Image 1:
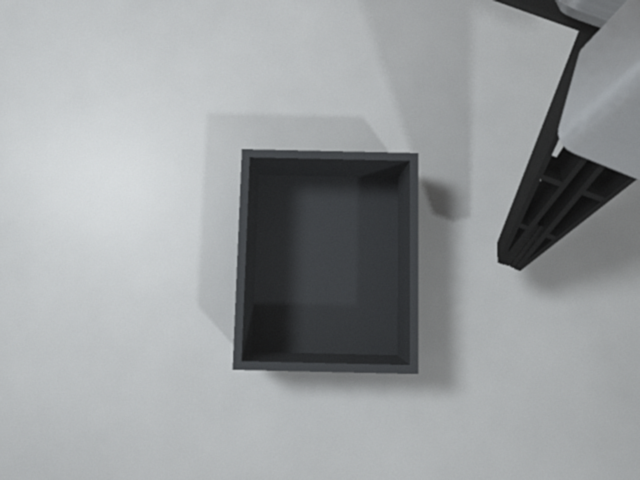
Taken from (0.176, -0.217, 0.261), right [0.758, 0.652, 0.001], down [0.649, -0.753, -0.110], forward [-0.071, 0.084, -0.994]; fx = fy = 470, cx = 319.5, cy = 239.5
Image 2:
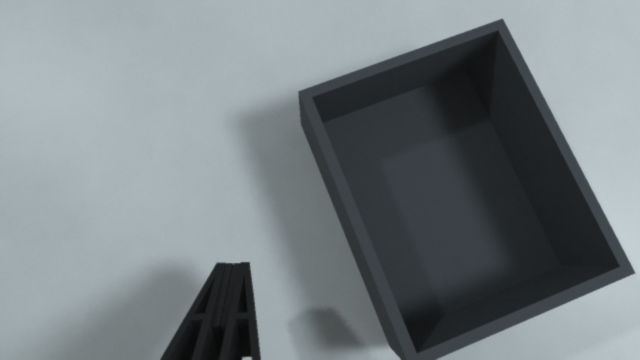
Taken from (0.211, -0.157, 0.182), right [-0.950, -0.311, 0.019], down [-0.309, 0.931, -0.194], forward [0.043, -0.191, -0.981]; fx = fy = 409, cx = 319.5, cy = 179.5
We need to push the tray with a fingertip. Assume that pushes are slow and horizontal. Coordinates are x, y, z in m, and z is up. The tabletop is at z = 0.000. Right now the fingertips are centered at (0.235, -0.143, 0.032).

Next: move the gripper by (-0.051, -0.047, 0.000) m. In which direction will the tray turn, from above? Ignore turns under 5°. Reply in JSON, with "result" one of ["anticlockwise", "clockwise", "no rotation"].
{"result": "no rotation"}
